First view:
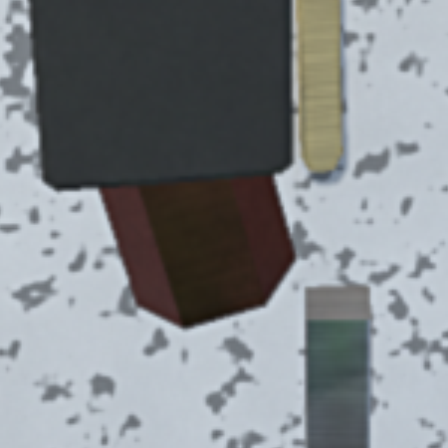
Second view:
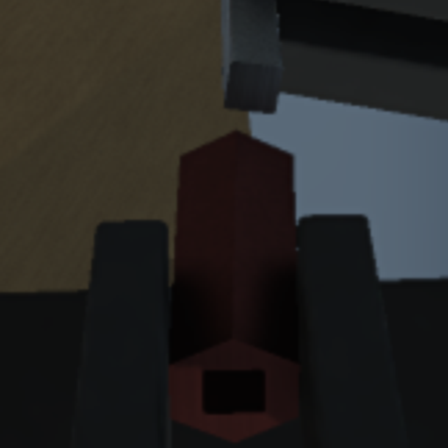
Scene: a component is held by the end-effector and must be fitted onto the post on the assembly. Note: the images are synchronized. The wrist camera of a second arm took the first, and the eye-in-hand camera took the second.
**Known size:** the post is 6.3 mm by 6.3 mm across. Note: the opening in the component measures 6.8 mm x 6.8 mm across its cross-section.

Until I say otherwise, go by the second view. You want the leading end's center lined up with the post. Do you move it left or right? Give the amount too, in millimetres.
2.4 mm right
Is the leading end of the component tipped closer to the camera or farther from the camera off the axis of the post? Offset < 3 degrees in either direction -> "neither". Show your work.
Leading end at (237, 178)
30 mm back along its center line: (234, 368)
If it were straight, that would be at (242, 317)
The difference has a component of 54.3 px farther from the camera
At about 8.1 px/mm, that's 54.3 / 8.1 = 6.7 mm
Its back end leans asin(6.7 / 30) = 13° that way, so its leading end points closer to the camera
Answer: Closer
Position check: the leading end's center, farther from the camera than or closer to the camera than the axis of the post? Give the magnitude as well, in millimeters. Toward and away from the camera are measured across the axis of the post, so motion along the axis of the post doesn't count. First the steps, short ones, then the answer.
The second view: leading end at (237, 178), post at (253, 88)
The first view: leading end at (218, 285), post at (337, 302)
Let g be the gap along the axis, d the offset away from the second view's camera, and s the offset to the right in the second view
s ≈ -2.4 mm
In the second view it looks 10.7 mm out along the axis: 0.43 g + 0.9 d + 0.01 s = 10.7
In the first view it looks 1.7 mm out along the axis: 0.86 g - 0.1 d - 0.5 s = 1.7
Solving: g = 1.9 mm, d = 11.0 mm
Answer: 11.0 mm farther
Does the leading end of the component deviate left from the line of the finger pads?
No
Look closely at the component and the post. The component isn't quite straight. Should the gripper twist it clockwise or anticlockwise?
clockwise
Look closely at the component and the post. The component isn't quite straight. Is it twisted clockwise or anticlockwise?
anticlockwise
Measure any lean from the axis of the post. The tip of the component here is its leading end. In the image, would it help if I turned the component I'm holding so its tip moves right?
No
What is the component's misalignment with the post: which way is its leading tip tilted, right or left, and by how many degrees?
Right, 2 degrees
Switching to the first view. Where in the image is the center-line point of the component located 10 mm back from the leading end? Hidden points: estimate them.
(190, 193)
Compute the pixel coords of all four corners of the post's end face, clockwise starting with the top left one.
(304, 286), (370, 285), (371, 319), (303, 320)
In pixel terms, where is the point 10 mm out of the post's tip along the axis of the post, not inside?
(337, 209)
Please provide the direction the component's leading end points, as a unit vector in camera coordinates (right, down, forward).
[0.22, 0.87, 0.43]
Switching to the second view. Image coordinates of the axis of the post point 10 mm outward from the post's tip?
(255, 126)
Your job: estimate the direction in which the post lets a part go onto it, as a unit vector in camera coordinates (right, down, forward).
[-0.07, -0.36, 0.93]
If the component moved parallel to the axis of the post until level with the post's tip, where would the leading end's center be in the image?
(237, 171)
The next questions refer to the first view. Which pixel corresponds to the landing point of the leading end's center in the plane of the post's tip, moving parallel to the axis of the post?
(218, 302)
